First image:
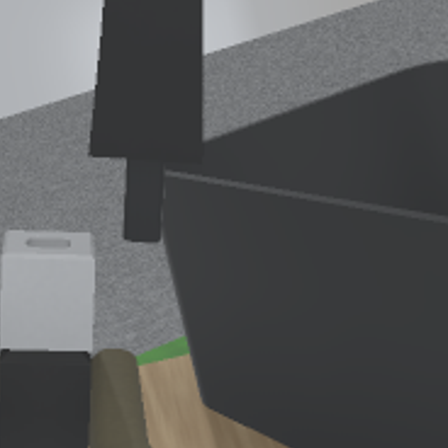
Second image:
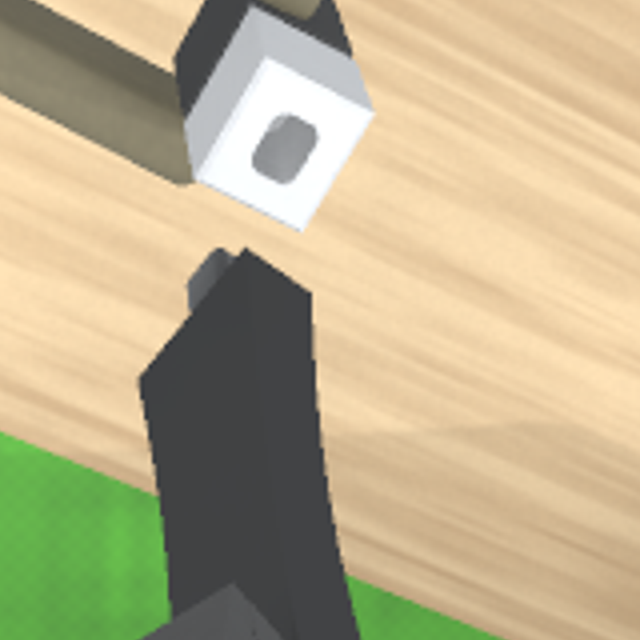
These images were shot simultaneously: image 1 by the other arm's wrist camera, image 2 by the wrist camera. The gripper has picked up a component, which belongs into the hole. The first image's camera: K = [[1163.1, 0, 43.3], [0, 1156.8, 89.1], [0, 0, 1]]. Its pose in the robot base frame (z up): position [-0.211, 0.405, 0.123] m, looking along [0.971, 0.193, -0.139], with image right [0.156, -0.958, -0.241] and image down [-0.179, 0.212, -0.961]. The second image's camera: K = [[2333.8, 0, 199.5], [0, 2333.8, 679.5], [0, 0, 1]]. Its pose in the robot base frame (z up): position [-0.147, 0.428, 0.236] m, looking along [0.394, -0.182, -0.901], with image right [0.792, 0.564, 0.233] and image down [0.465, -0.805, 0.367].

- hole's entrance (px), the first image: [48, 242]
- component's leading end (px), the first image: [142, 238]
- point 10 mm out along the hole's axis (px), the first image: [51, 146]
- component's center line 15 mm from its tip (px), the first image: [149, 93]
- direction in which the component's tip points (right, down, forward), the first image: [-0.03, 0.98, 0.21]
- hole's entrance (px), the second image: [284, 149]
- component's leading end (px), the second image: [215, 276]
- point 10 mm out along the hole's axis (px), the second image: [301, 213]
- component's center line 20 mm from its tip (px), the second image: [233, 420]
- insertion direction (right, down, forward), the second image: [-0.07, -0.57, 0.82]
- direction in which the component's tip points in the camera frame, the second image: [-0.05, -0.56, 0.83]
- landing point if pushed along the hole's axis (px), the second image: [215, 271]
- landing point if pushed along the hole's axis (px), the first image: [141, 244]

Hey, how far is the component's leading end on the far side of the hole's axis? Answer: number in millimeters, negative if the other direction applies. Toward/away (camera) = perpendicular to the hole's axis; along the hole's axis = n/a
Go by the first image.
0.6

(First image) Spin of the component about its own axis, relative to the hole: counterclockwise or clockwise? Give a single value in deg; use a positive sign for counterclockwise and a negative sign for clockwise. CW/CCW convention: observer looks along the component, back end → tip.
-8

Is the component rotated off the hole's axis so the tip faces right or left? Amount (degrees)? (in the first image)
0°

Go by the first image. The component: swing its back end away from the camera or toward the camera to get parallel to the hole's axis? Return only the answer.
away

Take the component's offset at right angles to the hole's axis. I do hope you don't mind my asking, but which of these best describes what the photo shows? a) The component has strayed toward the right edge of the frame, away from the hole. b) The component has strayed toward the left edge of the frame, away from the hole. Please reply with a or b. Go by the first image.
a
